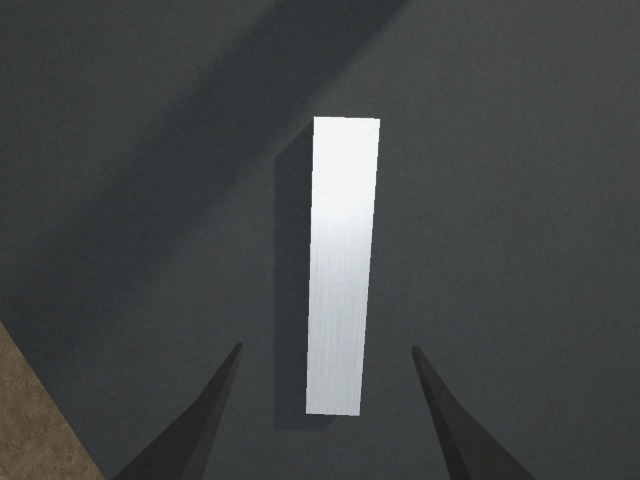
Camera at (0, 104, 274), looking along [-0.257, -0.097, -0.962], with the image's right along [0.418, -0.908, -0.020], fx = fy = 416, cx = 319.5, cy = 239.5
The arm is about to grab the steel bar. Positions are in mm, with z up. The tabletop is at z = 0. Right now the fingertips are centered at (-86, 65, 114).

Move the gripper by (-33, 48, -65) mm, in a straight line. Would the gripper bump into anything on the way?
No

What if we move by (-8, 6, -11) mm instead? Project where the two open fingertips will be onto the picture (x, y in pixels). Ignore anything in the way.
(229, 343) and (387, 345)

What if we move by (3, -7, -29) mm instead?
(269, 319) and (415, 320)

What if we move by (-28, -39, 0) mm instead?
(300, 428) and (459, 431)

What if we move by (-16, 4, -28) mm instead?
(235, 340) and (379, 342)
